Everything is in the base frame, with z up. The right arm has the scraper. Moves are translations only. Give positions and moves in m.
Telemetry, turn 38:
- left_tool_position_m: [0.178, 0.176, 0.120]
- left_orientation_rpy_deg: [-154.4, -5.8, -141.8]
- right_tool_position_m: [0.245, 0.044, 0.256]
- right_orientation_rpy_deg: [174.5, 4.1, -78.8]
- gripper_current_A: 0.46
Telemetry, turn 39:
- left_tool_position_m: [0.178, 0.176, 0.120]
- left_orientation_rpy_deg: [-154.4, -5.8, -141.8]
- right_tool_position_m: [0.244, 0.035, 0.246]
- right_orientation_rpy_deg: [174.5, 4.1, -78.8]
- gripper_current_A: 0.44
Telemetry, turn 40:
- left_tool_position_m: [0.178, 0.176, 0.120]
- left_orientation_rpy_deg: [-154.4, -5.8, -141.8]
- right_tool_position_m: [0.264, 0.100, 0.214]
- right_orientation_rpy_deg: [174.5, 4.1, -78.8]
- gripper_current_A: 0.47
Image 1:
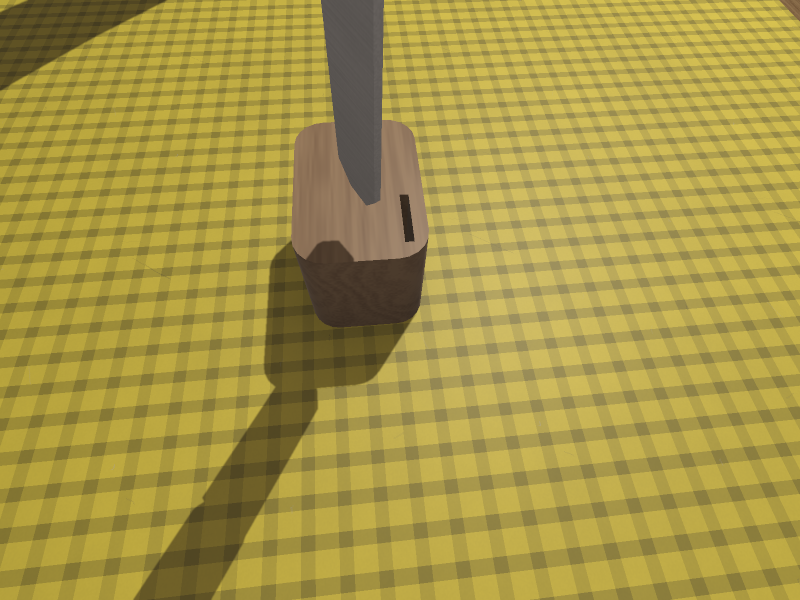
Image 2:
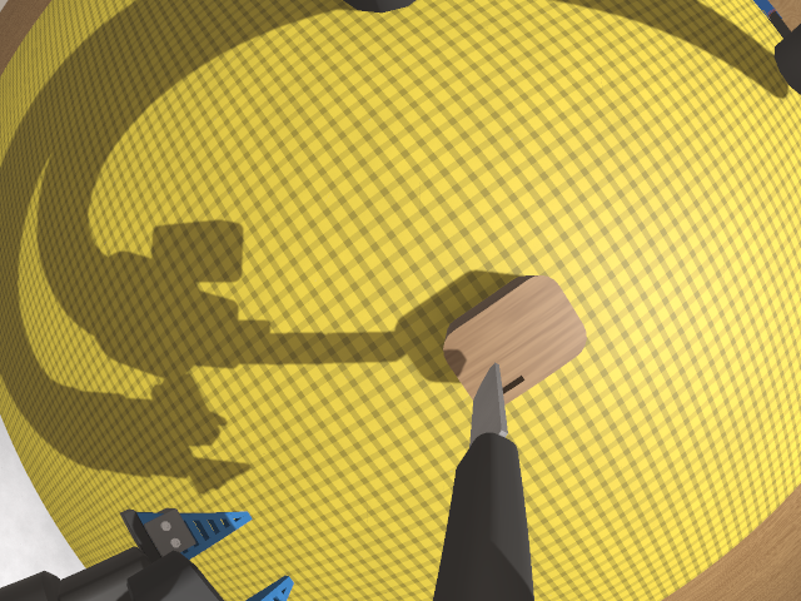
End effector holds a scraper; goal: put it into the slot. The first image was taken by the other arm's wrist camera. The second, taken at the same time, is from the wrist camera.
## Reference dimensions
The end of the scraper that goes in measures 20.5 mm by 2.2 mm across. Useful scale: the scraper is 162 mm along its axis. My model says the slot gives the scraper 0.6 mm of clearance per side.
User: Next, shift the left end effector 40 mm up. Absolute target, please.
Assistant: [0.178, 0.176, 0.160]
